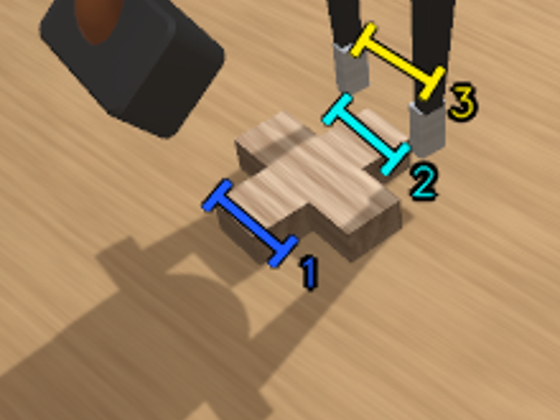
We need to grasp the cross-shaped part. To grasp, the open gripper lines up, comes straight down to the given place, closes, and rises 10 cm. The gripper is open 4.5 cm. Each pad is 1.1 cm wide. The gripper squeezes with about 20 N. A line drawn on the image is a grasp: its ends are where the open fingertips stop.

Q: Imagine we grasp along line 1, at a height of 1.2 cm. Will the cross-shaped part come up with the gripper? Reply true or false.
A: true
